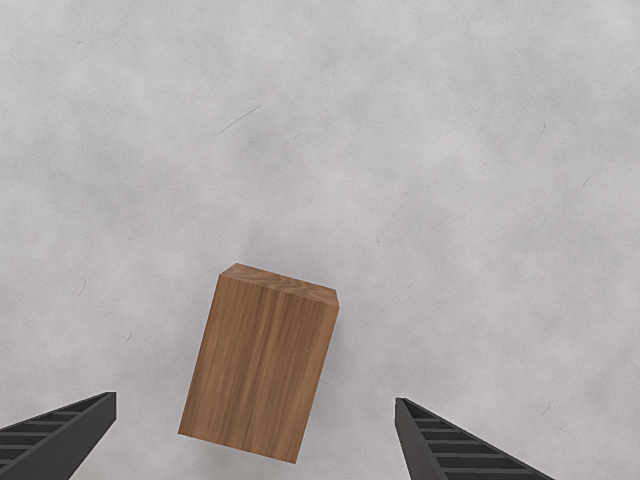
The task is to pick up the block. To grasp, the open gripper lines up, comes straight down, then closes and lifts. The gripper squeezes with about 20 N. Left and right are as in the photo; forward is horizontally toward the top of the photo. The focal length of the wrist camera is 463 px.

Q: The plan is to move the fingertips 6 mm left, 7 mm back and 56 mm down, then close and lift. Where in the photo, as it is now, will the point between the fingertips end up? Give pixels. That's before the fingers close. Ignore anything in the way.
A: (260, 369)

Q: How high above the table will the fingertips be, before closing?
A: 40 mm

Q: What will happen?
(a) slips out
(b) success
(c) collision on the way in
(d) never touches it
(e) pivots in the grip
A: b

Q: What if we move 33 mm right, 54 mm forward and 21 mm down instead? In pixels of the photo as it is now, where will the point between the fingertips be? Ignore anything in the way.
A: (354, 237)

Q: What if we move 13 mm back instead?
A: (255, 446)

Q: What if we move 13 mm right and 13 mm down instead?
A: (298, 392)

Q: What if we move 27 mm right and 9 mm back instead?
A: (339, 435)

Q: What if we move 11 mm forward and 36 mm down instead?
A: (267, 342)

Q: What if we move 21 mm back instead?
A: (256, 470)

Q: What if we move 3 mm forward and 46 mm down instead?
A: (270, 352)
